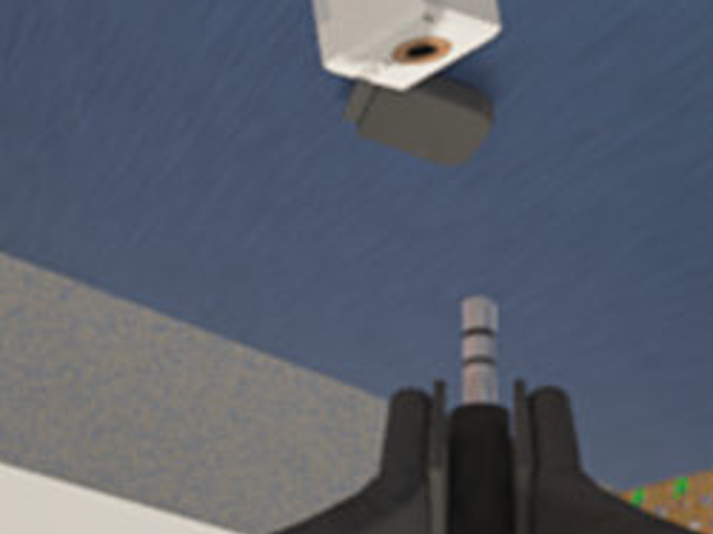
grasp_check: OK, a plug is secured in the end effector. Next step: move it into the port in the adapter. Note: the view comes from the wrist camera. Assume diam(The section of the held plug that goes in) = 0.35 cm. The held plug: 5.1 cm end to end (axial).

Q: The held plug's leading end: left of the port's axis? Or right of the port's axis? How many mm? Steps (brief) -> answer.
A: Leading end at [478, 301], port at [421, 51]
Gap along the axis ≈ 29.5 mm
Pushed straight in, it lands at [435, 49]
Its miss has a component of 13.7 px right
Scale that way ≈ 8.79 px/mm
Offset = 13.7 / 8.79 = 1.6 mm
Final answer: 1.6 mm right

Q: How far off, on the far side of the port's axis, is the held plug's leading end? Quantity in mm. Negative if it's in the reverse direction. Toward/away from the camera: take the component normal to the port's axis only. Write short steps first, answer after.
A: Leading end at [478, 301], port at [421, 51]
Gap along the axis ≈ 29.5 mm
Pushed straight in, it lands at [435, 49]
Its miss has a component of 0.7 px away from the camera
Scale that way ≈ 3.86 px/mm
Offset = 0.7 / 3.86 = 0.2 mm
Final answer: 0.2

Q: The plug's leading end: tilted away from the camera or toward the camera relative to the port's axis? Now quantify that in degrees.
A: 19° away

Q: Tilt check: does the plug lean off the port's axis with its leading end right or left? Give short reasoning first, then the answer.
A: Leading end at [478, 301]
20 mm back along its center line: [480, 467]
If it were straight, that would be at [508, 478]
The difference has a component of 25.6 px left
At about 9.33 px/mm, that's 25.6 / 9.33 = 2.7 mm
Its tail end leans asin(2.7 / 20) = 8° that way, so its leading end points right
Final answer: Right

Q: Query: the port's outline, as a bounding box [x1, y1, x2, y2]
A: [404, 43, 438, 58]

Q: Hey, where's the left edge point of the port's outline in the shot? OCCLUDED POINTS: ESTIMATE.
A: [404, 54]

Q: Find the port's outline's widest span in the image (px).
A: 34

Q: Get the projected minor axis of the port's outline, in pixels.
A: 15

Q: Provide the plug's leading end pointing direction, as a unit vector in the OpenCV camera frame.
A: [-0.01, -0.92, 0.40]
